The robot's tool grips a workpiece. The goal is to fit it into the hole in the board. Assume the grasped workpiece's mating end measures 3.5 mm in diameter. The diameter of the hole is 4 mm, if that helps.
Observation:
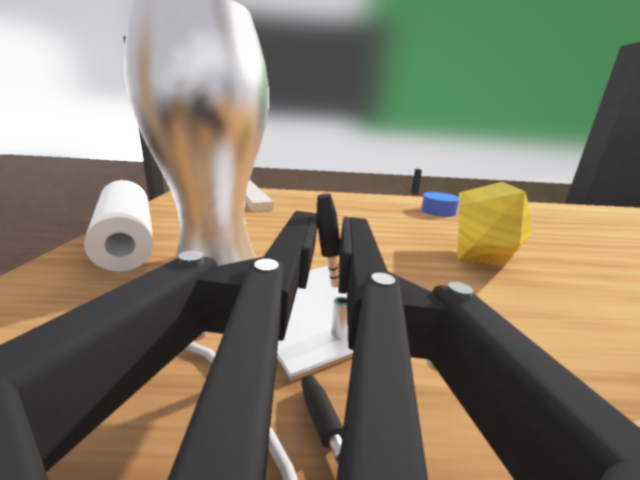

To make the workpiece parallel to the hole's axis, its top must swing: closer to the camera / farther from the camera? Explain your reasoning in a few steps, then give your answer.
Bottom at (335, 286)
30 mm back along its center line: (325, 209)
If it were straight, that would be at (341, 207)
The difference has a component of 1.8 px closer to the camera
At about 0.84 px/mm, that's 1.8 / 0.84 = 2.1 mm
Its top leans asin(2.1 / 30) = 4° that way, so its bottom points farther from the camera
Answer: farther
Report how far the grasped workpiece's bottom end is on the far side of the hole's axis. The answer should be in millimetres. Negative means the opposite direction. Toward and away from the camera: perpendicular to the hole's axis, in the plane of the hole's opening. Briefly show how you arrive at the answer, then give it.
Bottom at (335, 286), hole at (342, 300)
Gap along the axis ≈ 7.4 mm
Pushed straight in, it lands at (333, 303)
Its miss has a component of 3.1 px closer to the camera
Scale that way ≈ 1.43 px/mm
Offset = 3.1 / 1.43 = 2.2 mm
Answer: -2.2
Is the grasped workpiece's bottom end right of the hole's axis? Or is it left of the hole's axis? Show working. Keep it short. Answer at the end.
Bottom at (335, 286), hole at (342, 300)
Gap along the axis ≈ 7.4 mm
Pushed straight in, it lands at (333, 303)
Its miss has a component of 7.8 px left
Scale that way ≈ 2.62 px/mm
Offset = 7.8 / 2.62 = 3.0 mm
Answer: left
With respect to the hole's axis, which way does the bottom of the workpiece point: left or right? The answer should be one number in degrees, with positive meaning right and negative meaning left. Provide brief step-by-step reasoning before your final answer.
Bottom at (335, 286)
30 mm back along its center line: (325, 209)
If it were straight, that would be at (341, 207)
The difference has a component of 15.2 px left
At about 3.02 px/mm, that's 15.2 / 3.02 = 5.0 mm
Its top leans asin(5.0 / 30) = 10° that way, so its bottom points right
Answer: 10
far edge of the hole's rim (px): (342, 298)
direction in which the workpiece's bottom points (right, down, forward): [0.12, 0.90, 0.43]
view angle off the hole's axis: 58°
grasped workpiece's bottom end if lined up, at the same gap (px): (343, 284)
